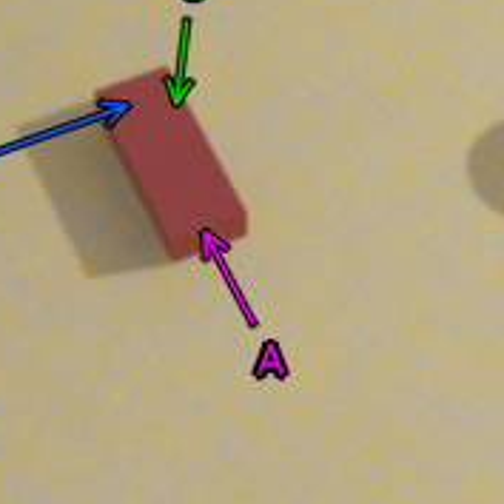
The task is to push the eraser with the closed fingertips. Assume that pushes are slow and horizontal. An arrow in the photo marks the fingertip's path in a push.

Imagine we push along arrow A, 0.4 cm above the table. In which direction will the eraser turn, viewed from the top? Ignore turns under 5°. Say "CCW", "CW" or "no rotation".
no rotation
